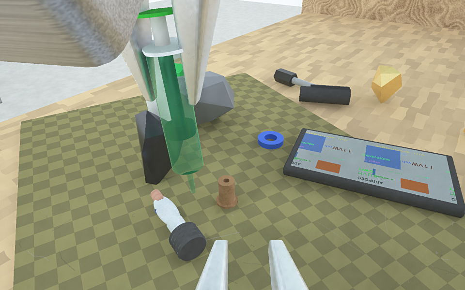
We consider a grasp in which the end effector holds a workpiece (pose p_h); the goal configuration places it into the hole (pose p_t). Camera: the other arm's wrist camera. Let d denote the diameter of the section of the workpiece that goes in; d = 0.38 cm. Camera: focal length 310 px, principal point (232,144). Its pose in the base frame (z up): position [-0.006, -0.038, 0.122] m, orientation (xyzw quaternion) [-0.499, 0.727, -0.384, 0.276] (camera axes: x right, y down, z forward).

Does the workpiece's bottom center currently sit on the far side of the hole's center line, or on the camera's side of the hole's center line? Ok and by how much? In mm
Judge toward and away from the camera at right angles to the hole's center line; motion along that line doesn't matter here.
Camera's side, 19.1 mm

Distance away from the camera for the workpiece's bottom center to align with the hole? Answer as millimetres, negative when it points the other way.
+19.1

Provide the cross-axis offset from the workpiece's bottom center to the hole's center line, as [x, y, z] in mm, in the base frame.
[13.1, -26.0, 0.0]

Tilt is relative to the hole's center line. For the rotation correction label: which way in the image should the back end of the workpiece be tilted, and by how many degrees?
Right, 4°

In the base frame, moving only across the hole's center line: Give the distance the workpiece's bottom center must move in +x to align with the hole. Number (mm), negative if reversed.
+13.1

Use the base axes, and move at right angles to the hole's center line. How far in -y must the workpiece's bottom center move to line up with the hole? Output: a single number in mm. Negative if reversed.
+26.0

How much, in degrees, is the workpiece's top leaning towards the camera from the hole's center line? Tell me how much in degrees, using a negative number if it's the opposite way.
-4

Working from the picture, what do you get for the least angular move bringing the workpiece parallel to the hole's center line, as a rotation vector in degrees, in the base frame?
[3, -5, 0]

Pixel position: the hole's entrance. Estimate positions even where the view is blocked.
(226,180)

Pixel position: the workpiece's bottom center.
(193,192)

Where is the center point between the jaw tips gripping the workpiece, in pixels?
(172,101)

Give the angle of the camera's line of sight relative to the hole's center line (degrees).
50 degrees

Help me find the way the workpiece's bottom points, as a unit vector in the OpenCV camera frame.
[0.10, 0.86, 0.49]

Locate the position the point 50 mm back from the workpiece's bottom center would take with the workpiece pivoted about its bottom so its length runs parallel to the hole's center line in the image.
(185,121)

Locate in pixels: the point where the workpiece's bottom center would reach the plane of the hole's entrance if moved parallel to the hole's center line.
(194,202)

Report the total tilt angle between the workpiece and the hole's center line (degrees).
6 degrees
